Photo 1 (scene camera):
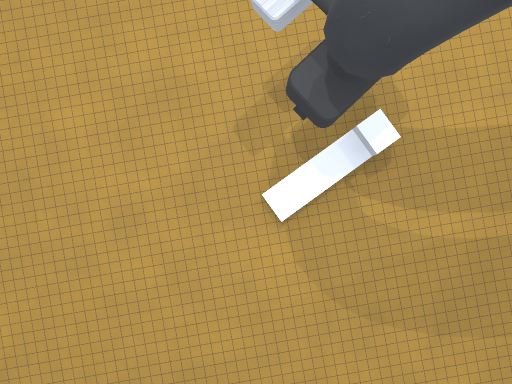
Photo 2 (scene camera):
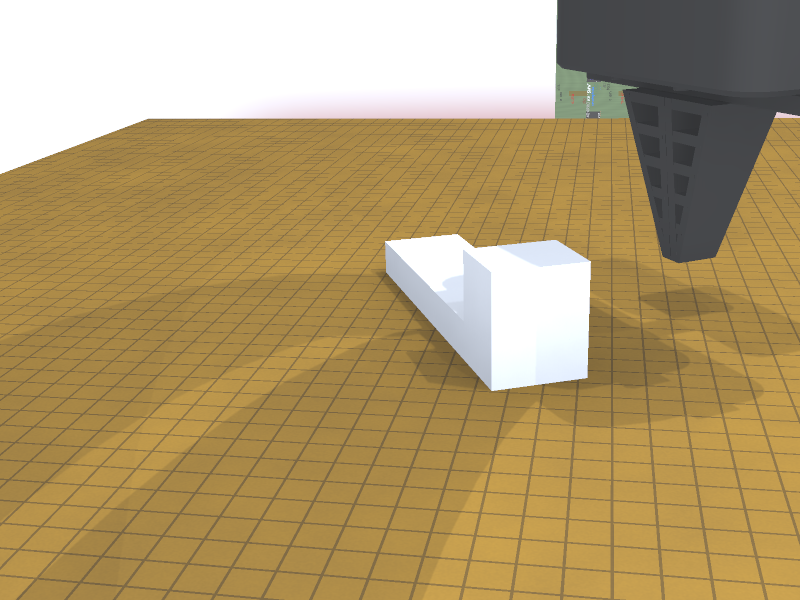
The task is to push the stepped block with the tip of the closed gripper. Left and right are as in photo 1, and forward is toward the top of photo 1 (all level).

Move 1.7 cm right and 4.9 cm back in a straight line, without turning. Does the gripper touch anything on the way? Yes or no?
Yes
